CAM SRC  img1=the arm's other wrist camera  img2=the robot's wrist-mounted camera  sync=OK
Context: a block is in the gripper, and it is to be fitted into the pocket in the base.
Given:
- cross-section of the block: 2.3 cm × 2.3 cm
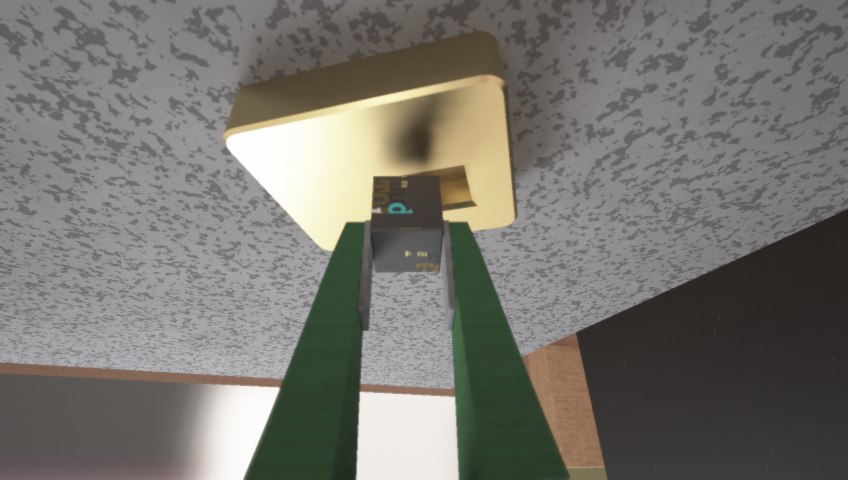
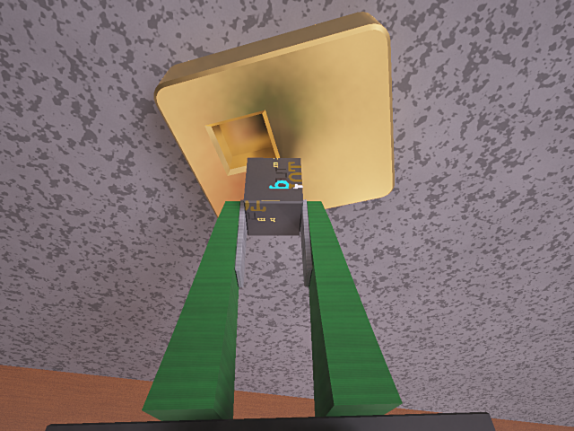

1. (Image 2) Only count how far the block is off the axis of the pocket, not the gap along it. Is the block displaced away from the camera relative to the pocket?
Yes

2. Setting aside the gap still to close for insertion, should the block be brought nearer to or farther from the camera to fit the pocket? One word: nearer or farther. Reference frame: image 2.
nearer

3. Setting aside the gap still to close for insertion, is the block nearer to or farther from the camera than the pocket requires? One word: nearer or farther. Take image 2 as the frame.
farther

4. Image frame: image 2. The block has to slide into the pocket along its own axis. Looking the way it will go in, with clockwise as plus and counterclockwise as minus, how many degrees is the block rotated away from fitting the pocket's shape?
+15°

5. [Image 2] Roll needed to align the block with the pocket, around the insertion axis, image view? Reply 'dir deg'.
ccw 15

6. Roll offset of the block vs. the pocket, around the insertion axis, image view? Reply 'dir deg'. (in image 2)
cw 15

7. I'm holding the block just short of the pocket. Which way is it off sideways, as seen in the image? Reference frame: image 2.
Right.

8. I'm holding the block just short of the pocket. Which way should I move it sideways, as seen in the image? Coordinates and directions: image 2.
Left.

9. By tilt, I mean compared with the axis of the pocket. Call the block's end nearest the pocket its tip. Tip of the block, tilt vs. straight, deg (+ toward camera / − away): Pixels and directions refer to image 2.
9°

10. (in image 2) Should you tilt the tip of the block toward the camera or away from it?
away
